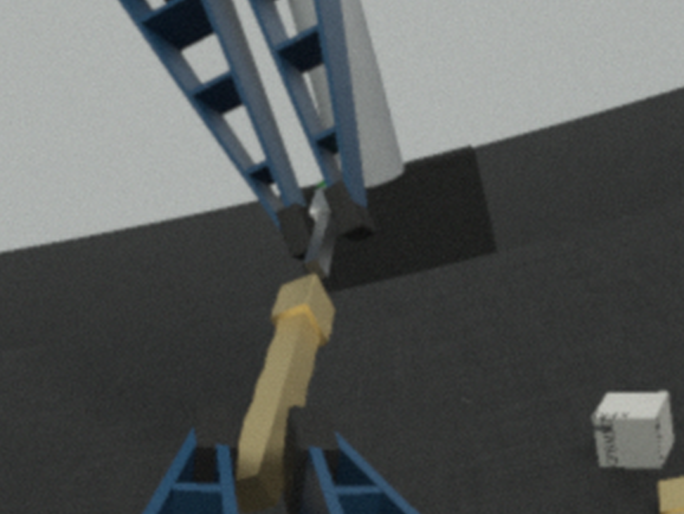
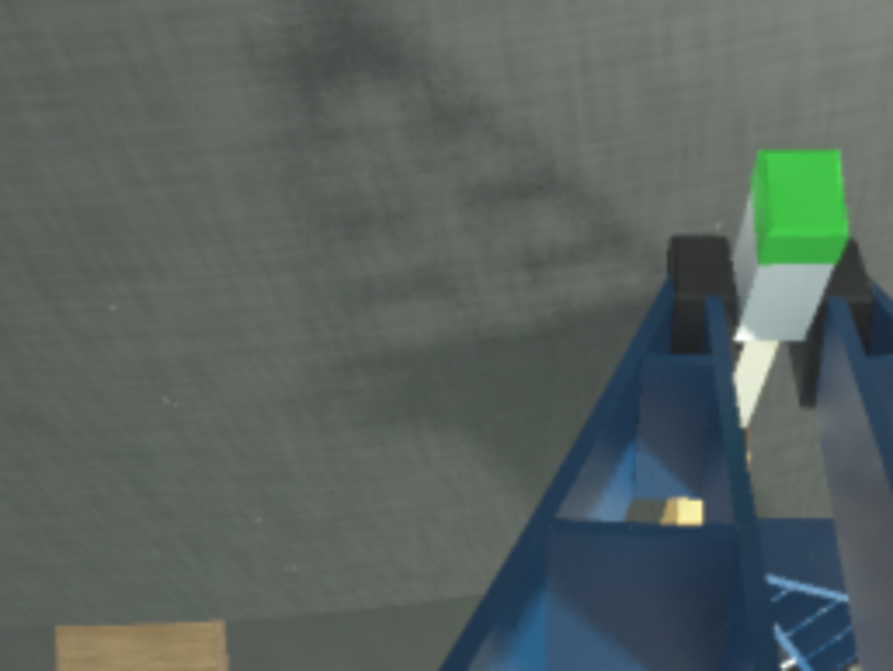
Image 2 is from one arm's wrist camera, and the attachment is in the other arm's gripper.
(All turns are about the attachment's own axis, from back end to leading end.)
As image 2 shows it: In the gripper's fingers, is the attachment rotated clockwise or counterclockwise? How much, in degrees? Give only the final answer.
Clockwise, 32 deg
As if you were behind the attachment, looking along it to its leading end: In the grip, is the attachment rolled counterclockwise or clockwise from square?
Counterclockwise
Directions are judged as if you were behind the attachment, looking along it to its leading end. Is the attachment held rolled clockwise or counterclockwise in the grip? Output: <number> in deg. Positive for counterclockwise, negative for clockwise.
32
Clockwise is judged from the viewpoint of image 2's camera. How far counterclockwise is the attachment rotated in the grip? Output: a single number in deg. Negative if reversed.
-32
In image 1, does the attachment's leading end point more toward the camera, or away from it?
Away
